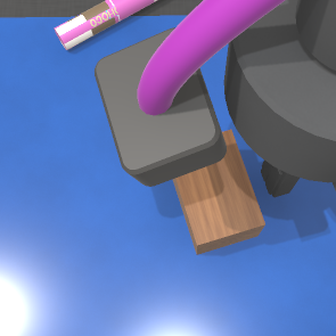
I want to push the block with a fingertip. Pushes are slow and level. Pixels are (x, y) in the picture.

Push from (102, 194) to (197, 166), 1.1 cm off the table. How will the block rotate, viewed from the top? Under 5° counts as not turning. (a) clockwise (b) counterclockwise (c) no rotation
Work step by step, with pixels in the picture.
In the picture, it goes mostly right.
The center of mass is at (213, 193).
The push's line passes above the center of mass.
Pushing right, above the center of mass, turns it clockwise.
Answer: a
